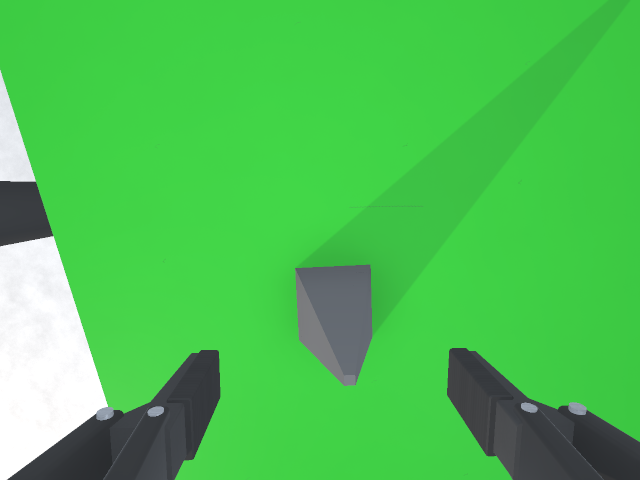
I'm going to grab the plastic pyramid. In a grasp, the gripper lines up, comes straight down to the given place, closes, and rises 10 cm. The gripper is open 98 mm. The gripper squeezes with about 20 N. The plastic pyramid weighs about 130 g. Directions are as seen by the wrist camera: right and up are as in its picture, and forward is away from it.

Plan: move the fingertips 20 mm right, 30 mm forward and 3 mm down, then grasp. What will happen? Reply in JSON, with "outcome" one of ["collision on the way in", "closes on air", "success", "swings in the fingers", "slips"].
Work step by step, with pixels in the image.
Open fingertips: [275, 359] and [467, 357]
Their height above the table: 98 mm
Way in: clear.
The fingers overlap it by 21 mm from their tips.
Width at the pads: 16 mm
Once gripped, the pads press on it about 10° from head-on.
Weight: about 130 g
Center of mass: [337, 317], 0 mm horizontally from the middle of where it's gripped
The pads can hold that.
Answer: {"outcome": "success"}

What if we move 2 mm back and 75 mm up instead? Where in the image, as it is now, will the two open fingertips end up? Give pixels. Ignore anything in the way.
[218, 197] and [449, 198]

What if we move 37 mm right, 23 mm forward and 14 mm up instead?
[307, 329] and [506, 327]

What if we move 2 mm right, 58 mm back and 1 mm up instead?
[171, 443] and [522, 438]

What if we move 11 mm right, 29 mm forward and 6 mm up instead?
[256, 341] and [450, 340]
